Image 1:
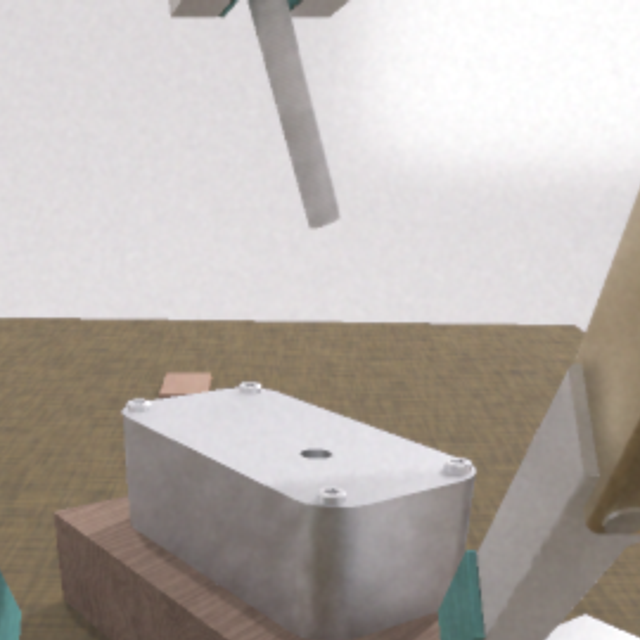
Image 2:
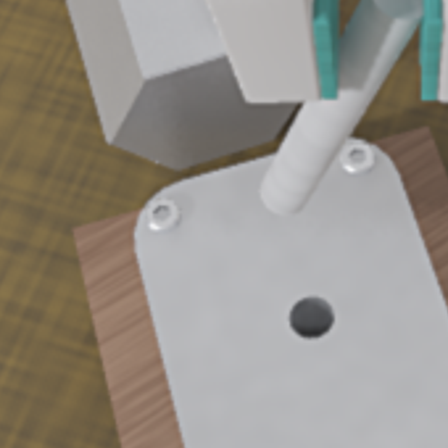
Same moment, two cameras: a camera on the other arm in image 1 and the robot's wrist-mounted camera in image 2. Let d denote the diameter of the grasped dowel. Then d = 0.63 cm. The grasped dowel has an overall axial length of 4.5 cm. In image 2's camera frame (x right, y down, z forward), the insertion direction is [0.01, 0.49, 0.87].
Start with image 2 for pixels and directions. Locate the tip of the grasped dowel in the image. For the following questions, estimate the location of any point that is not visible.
[284, 193]
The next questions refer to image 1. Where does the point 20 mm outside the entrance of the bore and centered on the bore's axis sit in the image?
[320, 355]
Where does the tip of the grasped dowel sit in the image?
[325, 221]
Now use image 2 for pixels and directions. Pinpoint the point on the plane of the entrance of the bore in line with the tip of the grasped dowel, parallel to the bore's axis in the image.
[311, 321]
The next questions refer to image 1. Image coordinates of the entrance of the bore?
[316, 454]
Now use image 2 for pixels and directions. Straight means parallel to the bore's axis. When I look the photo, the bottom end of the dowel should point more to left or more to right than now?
right
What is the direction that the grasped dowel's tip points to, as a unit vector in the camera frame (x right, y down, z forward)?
[-0.33, 0.47, 0.82]
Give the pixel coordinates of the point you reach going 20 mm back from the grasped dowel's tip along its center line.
[328, 116]
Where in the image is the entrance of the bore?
[311, 317]
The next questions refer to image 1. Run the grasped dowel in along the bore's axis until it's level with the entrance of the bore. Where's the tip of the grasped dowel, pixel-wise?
[315, 453]
